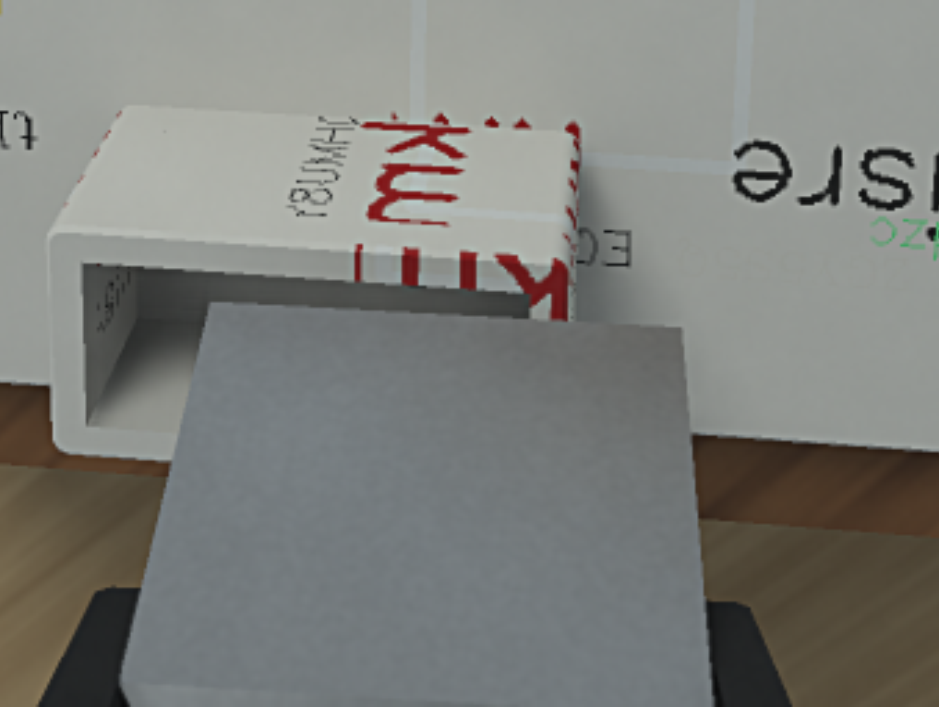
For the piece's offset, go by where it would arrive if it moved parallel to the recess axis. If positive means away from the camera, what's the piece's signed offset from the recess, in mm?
-8 mm
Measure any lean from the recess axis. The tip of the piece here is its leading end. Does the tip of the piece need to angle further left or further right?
Further right
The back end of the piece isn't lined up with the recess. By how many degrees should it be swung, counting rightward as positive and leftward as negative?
-5°
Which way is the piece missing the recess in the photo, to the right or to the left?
It's missing it to the right.
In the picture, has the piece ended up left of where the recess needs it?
No
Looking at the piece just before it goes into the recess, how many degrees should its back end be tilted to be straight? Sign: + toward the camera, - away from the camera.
+9°
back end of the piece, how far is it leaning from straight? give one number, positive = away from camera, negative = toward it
+9°
